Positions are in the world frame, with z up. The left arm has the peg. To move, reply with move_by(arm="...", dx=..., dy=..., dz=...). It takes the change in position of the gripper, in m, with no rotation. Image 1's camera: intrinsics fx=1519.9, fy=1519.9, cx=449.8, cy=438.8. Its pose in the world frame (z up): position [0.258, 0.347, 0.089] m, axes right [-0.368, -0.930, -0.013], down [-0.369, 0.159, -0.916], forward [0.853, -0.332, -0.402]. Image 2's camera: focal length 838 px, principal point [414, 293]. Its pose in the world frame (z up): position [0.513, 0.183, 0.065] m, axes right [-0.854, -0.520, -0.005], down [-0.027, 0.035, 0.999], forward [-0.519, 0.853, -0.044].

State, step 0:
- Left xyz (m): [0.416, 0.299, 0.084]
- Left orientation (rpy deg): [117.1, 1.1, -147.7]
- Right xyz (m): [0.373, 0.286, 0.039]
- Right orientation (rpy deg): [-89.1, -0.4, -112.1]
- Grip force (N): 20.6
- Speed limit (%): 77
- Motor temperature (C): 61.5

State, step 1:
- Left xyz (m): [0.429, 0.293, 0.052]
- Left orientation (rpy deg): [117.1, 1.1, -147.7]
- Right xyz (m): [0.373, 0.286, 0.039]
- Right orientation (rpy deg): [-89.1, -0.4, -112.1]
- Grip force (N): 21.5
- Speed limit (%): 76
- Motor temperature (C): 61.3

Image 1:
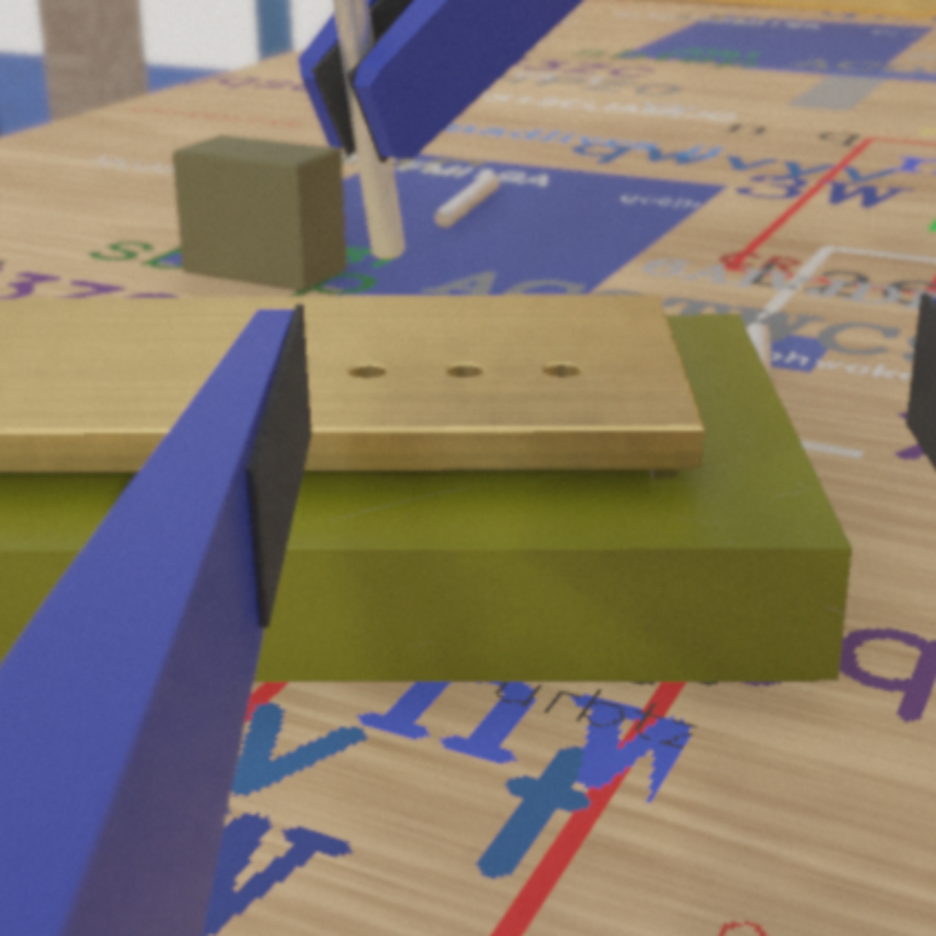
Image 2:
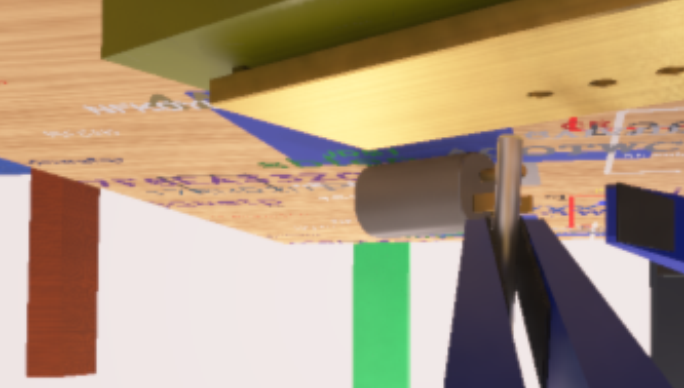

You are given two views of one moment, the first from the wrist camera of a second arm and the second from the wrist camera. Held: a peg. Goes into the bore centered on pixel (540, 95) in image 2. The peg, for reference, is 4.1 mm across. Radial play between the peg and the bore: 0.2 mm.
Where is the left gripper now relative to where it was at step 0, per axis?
[0.013, -0.006, -0.032]
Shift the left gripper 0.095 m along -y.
move_by(arm="left", dx=0.000, dy=-0.095, dz=0.000)
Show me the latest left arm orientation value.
[117.1, 1.1, -147.7]
